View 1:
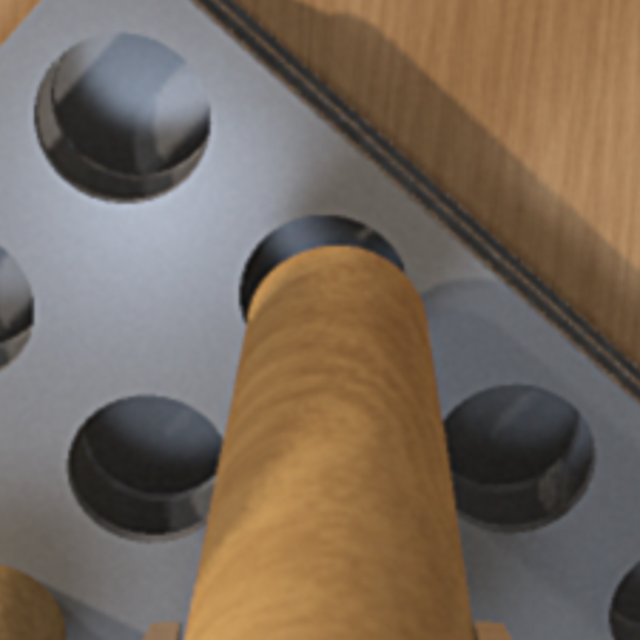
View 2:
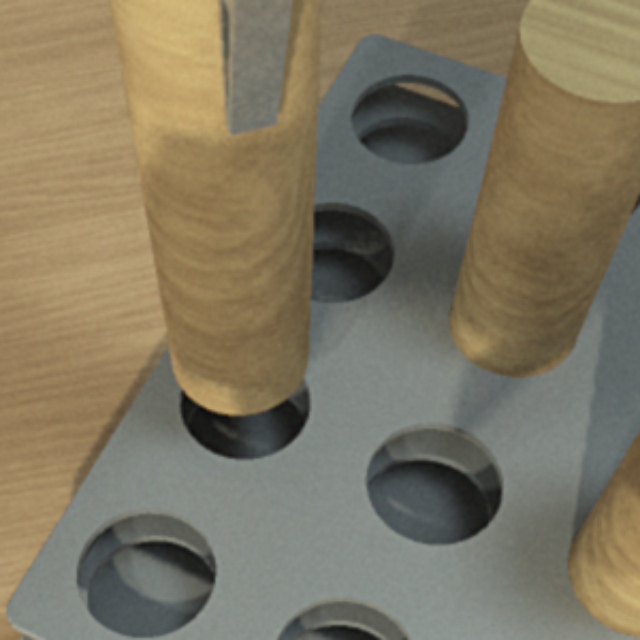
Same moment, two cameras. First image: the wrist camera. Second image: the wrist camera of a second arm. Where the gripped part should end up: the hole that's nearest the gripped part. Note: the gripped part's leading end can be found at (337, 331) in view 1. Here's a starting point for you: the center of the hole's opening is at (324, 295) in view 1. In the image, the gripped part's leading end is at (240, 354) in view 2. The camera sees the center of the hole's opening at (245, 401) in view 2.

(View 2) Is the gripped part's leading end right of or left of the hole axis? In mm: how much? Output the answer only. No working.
0.6 mm left
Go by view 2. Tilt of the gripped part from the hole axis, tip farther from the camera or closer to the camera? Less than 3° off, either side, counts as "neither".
neither
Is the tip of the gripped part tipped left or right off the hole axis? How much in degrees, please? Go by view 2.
1° right
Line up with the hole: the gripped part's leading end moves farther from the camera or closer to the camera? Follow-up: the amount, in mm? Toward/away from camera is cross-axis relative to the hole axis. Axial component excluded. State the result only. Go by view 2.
2.1 mm closer
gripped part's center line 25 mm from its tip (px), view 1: (335, 394)
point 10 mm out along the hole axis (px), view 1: (324, 316)
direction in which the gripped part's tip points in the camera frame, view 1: [0.03, -0.25, 0.97]
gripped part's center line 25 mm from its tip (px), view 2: (235, 288)
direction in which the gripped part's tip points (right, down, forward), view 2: [0.04, 0.39, 0.92]
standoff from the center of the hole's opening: 16.9 mm
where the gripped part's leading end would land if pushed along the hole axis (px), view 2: (242, 394)
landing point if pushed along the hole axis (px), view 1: (336, 295)
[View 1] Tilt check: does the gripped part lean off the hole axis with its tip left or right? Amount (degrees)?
1° right
